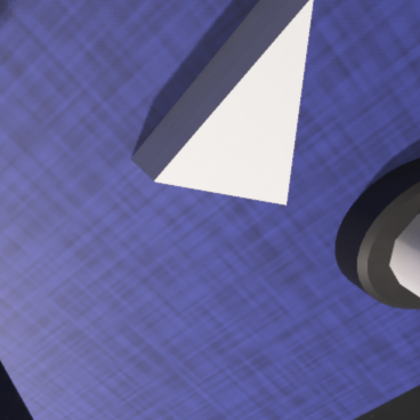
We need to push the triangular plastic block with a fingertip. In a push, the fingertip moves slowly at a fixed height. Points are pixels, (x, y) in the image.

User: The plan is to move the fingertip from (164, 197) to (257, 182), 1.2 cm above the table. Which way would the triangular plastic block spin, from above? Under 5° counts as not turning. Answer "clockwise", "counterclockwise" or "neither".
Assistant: counterclockwise
